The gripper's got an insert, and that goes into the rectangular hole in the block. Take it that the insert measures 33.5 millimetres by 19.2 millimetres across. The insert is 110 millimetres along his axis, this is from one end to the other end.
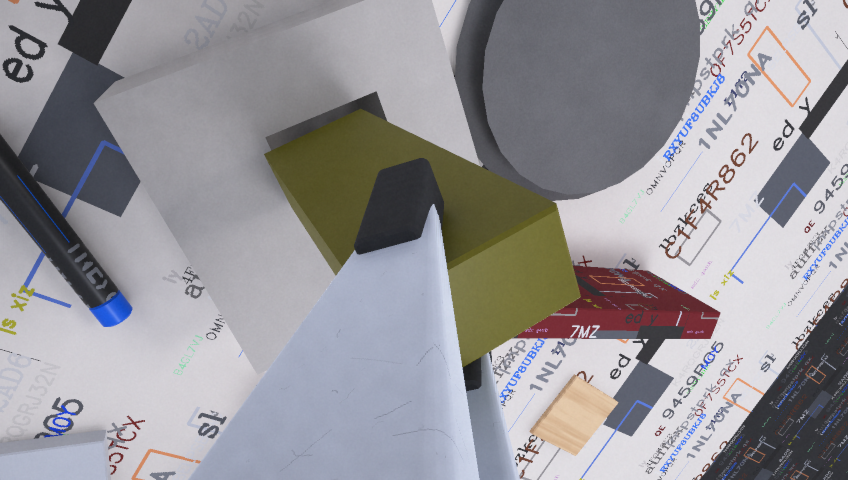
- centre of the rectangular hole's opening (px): (336, 148)
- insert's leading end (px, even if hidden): (325, 157)
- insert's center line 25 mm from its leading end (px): (345, 176)
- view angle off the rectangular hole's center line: 17°
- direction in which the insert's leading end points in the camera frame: [-0.39, -0.34, 0.85]
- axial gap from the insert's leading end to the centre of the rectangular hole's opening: 2.6 mm
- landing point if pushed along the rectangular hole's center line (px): (323, 155)
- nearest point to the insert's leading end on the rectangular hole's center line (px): (337, 149)

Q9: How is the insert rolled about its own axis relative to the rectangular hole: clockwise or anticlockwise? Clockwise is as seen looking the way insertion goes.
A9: anticlockwise

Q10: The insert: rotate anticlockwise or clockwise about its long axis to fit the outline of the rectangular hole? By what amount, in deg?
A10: 2° clockwise

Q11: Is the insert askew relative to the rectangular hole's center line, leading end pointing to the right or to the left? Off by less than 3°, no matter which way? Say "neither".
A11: neither

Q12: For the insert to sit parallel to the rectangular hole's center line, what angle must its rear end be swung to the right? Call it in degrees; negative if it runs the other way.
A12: -2

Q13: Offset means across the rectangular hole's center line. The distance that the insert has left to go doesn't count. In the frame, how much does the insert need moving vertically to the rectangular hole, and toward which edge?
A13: 2.2 mm, toward the top edge

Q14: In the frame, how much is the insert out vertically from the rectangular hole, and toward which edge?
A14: 2.2 mm, toward the bottom edge

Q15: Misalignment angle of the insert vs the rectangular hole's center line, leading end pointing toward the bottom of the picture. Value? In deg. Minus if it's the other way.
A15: 1

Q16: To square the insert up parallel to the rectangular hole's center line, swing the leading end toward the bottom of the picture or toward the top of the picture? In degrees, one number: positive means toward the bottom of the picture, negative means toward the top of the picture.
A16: -1
